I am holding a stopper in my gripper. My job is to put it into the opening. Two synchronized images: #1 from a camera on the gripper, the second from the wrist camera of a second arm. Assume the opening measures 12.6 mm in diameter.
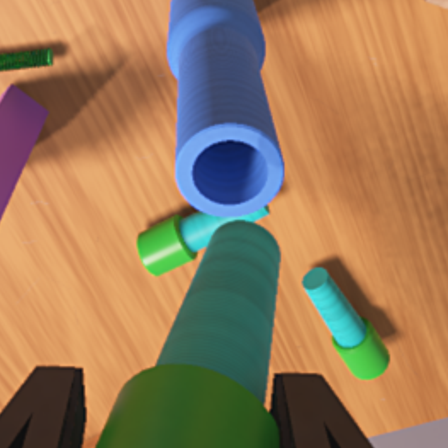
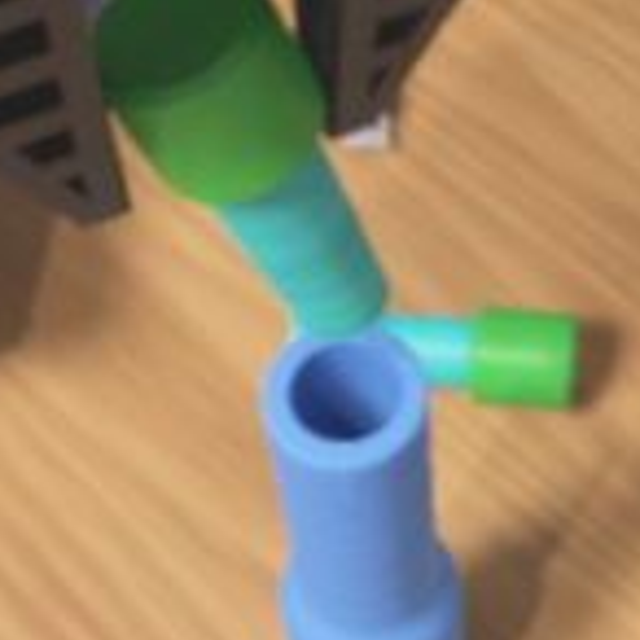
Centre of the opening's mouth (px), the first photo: (229, 173)
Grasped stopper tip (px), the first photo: (244, 251)
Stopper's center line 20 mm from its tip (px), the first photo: (216, 357)
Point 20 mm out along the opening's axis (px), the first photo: (239, 254)
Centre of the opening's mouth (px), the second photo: (345, 392)
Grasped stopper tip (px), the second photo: (342, 297)
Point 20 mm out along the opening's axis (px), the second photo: (333, 293)
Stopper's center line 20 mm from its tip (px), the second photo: (275, 189)
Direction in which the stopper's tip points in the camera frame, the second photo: [0.23, 0.36, 0.91]
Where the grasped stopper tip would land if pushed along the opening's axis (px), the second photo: (353, 391)
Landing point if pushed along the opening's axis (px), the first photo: (234, 175)
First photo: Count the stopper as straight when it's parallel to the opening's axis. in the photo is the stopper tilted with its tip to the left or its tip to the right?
right
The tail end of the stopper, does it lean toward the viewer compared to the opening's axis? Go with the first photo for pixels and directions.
Yes
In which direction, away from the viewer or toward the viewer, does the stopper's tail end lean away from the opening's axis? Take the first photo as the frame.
Toward
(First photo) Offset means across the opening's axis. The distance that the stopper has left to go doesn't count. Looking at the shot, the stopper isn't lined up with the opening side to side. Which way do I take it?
Left
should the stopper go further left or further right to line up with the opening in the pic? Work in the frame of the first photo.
further left
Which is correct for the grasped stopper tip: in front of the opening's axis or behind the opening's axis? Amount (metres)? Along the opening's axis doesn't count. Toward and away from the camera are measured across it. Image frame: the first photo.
0.0005 m behind
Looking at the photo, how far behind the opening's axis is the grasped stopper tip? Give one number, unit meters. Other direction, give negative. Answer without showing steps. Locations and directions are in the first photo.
0.0005
